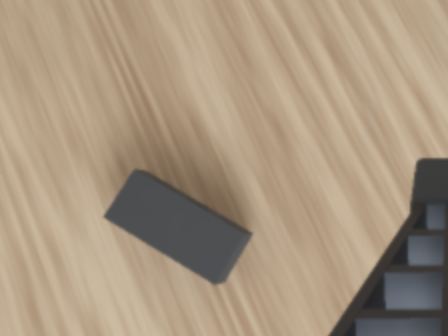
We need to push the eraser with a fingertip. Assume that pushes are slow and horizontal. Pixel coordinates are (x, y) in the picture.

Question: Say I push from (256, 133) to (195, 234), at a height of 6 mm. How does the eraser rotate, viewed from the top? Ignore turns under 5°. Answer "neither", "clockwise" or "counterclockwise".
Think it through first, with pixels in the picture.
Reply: In the picture, it goes mostly down.
The center of mass is at (179, 225).
The push's line passes right of the center of mass.
Pushing down, right of the center of mass, turns it clockwise.
Answer: clockwise
